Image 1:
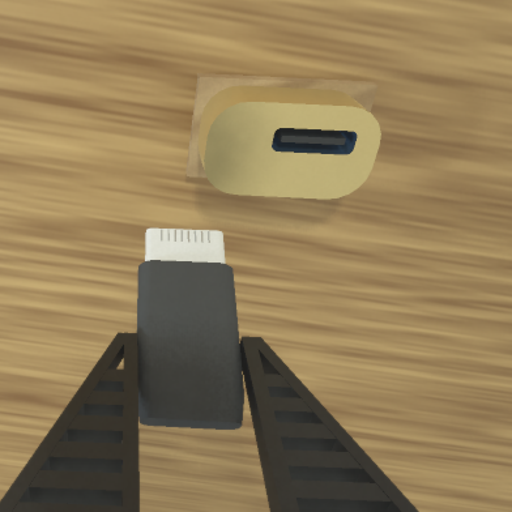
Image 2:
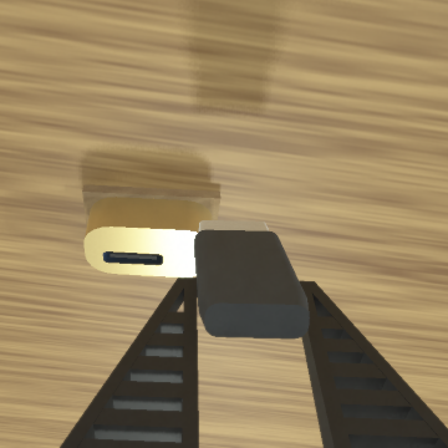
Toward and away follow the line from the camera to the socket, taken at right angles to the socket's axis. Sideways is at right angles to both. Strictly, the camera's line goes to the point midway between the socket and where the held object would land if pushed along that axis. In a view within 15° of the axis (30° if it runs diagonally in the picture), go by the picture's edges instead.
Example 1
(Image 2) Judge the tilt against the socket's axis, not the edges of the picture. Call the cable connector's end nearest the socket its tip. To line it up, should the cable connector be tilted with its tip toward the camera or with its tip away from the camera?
Tilt it 27° with its tip toward the camera.
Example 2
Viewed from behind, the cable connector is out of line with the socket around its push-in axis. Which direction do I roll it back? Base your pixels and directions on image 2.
Clockwise
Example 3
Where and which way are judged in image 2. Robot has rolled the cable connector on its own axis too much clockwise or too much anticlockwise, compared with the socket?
anticlockwise
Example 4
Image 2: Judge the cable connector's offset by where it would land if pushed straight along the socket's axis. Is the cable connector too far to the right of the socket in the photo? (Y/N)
Y
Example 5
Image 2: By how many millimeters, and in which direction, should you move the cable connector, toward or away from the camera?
25.2 mm away from the camera
